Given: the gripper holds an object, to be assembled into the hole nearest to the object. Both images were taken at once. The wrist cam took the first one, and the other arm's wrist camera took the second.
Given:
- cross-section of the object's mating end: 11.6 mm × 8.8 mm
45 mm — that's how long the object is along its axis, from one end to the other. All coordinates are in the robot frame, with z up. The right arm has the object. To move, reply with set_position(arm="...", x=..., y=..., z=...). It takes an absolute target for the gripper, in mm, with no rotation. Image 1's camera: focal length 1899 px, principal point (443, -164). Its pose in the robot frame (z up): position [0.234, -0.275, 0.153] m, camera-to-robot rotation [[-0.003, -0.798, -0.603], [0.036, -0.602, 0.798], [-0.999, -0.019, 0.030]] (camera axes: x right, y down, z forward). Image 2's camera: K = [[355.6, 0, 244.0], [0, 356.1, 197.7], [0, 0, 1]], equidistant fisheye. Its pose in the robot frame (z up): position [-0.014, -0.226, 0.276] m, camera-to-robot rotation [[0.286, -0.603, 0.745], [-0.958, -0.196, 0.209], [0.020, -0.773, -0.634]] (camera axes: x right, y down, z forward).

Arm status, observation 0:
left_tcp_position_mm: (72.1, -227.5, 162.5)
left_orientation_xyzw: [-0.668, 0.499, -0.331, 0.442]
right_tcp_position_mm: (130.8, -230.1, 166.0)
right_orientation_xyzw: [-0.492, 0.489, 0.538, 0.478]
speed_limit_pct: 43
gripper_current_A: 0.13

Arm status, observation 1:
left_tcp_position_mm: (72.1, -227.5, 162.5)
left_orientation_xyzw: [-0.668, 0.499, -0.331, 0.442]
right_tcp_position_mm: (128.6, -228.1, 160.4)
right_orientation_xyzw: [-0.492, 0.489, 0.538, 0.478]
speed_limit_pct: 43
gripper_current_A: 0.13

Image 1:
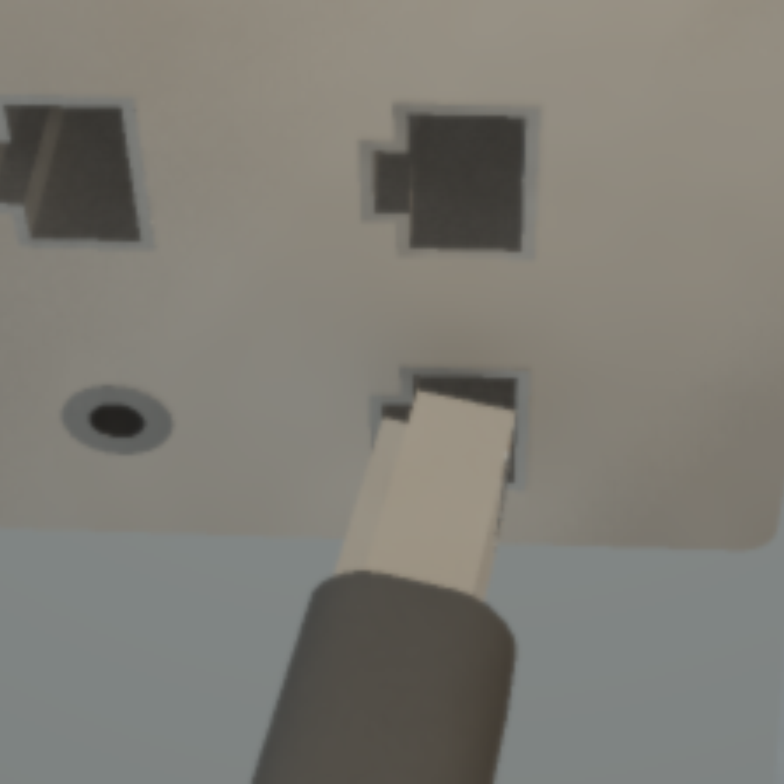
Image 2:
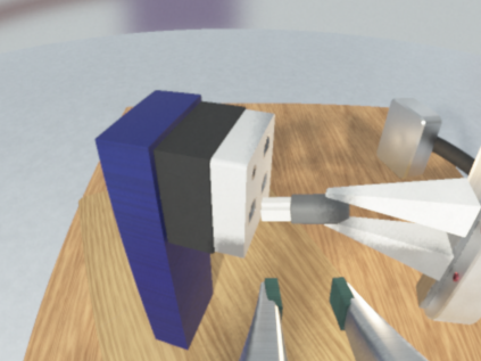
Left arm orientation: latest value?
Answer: [-0.668, 0.499, -0.331, 0.442]
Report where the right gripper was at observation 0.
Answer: (130.8, -230.1, 166.0)
